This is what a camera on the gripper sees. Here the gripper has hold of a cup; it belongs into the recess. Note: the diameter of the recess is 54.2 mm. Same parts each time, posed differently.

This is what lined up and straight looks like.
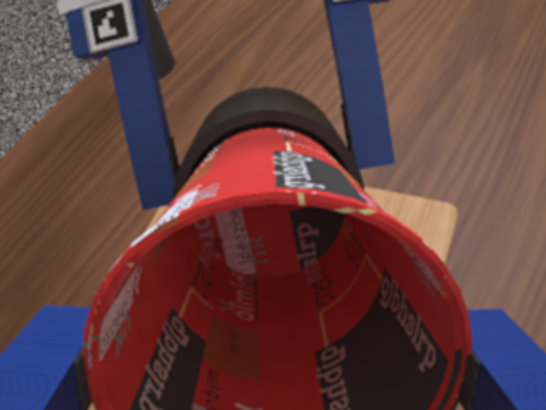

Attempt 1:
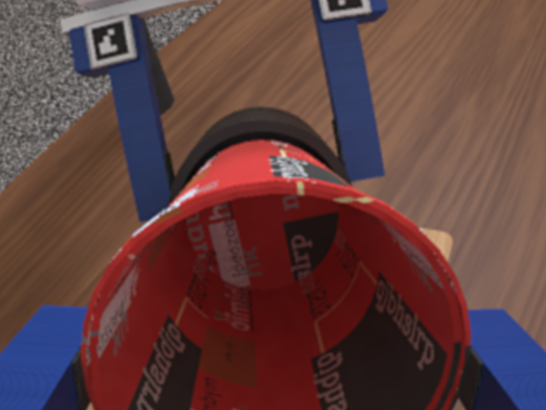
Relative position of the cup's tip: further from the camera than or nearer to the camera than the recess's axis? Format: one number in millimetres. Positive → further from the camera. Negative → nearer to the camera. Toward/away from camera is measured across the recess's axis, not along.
0.1
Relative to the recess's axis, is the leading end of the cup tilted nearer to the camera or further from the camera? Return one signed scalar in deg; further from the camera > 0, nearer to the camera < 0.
-2
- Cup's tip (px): [262, 218]
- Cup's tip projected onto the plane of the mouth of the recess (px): [262, 215]

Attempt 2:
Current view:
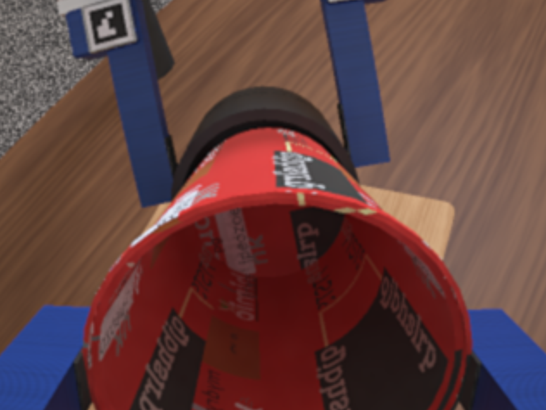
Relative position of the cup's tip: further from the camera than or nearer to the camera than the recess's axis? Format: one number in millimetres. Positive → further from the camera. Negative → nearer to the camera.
0.0
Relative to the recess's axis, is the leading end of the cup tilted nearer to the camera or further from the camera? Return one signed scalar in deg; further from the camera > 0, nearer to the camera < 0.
0
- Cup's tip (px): [269, 206]
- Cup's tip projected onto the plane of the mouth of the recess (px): [268, 203]

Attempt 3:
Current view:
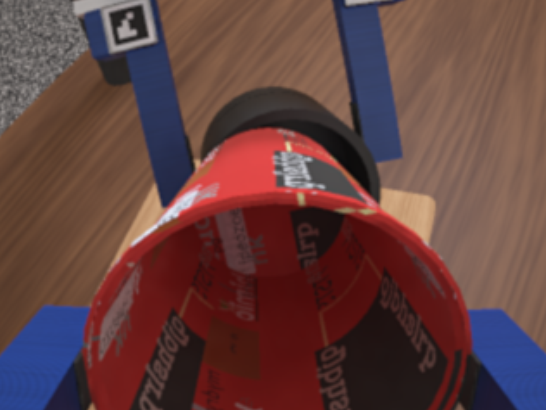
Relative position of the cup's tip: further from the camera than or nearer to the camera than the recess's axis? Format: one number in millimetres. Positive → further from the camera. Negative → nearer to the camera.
-3.7
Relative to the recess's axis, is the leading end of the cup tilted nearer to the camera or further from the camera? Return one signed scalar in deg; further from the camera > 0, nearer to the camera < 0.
2
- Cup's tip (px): [269, 206]
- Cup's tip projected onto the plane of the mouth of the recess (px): [266, 198]

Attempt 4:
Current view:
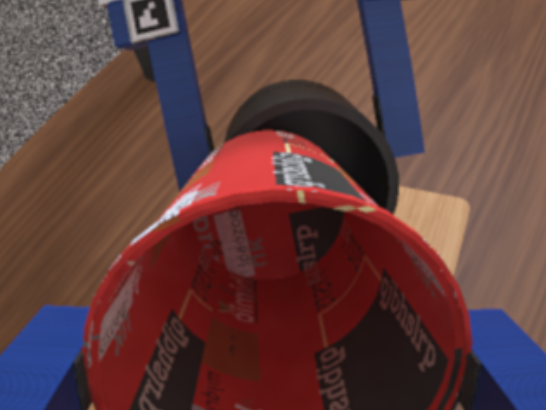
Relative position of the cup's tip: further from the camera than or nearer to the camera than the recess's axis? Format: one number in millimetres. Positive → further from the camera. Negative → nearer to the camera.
1.0
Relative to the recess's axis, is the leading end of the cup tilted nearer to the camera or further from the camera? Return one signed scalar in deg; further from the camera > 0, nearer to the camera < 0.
0
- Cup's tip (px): [268, 209]
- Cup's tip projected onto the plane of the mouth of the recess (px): [267, 201]

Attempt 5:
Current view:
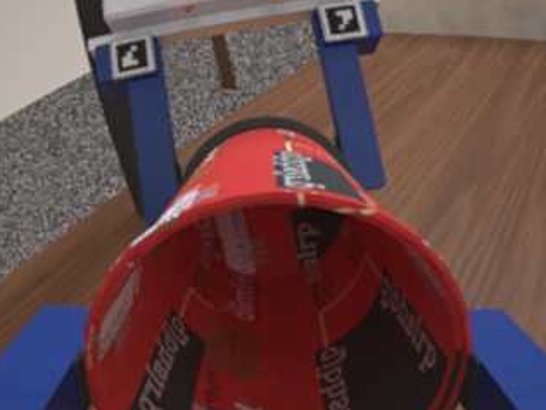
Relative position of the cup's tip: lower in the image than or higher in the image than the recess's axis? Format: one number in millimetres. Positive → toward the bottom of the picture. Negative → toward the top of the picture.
-0.1
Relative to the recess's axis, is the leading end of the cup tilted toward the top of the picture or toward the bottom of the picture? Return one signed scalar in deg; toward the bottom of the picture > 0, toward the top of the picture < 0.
-20
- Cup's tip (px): [269, 206]
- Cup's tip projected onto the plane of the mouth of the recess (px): [268, 207]

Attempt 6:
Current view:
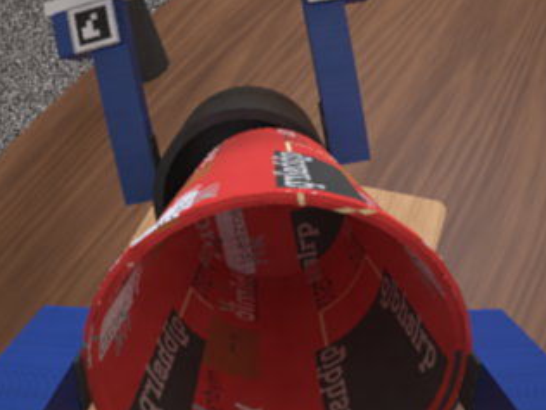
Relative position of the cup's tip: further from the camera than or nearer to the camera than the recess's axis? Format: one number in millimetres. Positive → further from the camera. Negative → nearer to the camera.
-0.3
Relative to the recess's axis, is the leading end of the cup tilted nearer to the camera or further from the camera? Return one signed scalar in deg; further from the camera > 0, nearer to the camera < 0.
0
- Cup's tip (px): [269, 206]
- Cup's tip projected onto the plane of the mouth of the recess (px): [268, 200]

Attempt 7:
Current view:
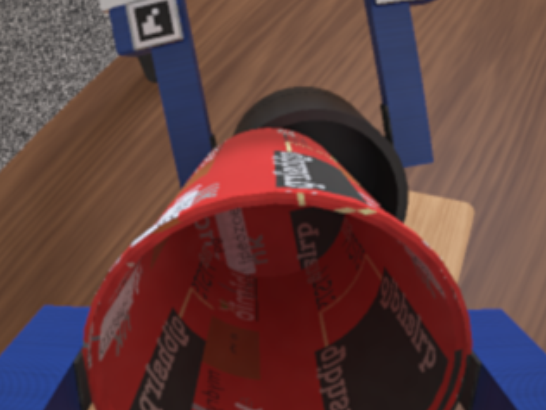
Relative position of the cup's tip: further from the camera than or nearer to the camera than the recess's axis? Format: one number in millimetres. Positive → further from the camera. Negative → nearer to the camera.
-2.7
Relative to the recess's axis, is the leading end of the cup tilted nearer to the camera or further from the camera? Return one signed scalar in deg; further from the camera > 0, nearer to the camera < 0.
0
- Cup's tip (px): [269, 206]
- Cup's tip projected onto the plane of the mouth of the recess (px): [269, 204]
